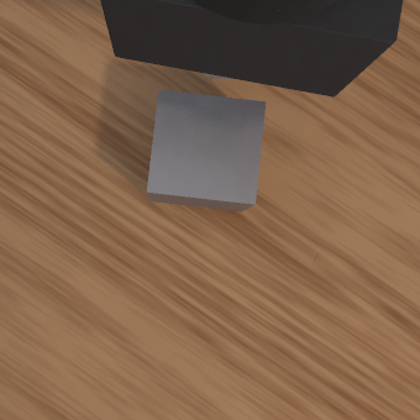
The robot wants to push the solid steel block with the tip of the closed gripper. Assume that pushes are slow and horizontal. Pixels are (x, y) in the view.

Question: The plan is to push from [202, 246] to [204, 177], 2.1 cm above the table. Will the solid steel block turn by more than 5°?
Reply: No.

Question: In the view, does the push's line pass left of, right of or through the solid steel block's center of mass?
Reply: Through it

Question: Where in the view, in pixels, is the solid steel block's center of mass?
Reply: [203, 155]
